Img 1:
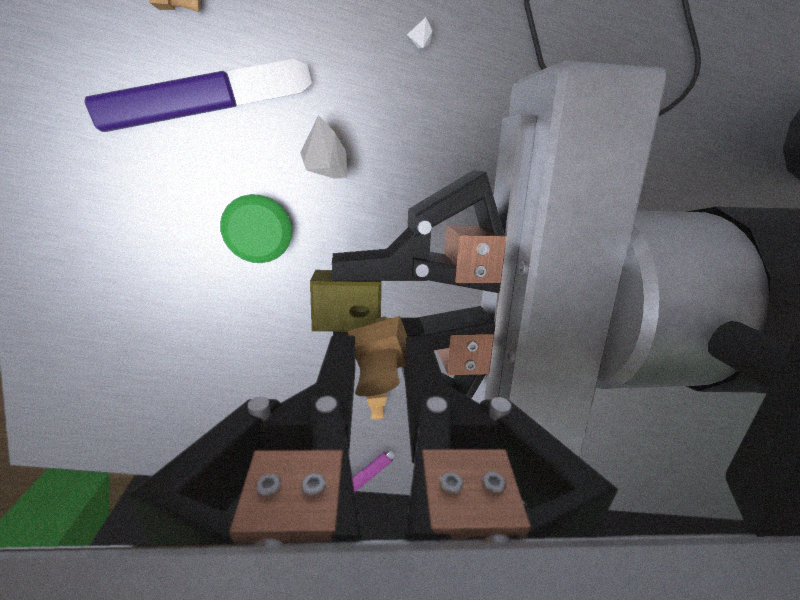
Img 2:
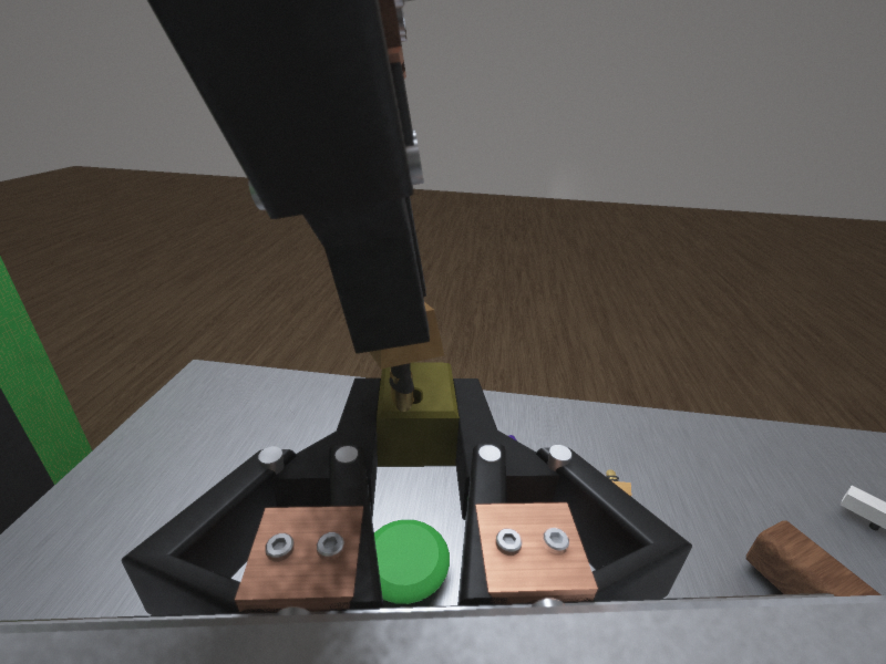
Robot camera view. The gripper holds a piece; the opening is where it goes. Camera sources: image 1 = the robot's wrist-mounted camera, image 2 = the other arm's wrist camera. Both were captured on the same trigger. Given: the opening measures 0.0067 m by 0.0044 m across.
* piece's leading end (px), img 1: [382, 320]
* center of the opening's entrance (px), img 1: [359, 311]
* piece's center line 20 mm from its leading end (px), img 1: [380, 348]
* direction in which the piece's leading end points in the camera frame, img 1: [-0.01, -0.39, 0.92]
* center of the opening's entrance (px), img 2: [412, 395]
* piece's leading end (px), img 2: [402, 406]
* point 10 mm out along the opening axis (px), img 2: [413, 360]
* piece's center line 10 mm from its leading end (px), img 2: [400, 367]
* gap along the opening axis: 2.6 mm
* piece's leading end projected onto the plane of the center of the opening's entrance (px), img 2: [402, 415]
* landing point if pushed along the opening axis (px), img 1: [382, 318]
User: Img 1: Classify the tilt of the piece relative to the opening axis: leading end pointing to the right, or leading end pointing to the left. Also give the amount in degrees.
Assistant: right, 3°
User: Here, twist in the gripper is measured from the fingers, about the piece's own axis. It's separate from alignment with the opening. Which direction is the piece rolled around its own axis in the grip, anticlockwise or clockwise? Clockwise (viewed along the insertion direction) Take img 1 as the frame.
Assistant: anticlockwise
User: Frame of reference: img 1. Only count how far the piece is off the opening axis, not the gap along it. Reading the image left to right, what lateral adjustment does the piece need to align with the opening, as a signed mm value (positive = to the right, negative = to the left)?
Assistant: -8.1 mm
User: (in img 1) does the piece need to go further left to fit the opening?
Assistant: yes
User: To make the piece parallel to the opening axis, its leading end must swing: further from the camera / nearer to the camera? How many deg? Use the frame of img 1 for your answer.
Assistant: further, 3°
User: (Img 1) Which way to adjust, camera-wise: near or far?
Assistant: Near.
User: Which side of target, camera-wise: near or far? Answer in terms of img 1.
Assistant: Far.
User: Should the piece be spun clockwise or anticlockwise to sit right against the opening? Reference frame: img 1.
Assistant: clockwise
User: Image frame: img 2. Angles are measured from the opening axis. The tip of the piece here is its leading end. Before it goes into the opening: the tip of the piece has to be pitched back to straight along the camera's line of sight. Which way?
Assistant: Away from the lens
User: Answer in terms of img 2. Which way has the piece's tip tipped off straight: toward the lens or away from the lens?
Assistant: Toward the lens, by 3°.
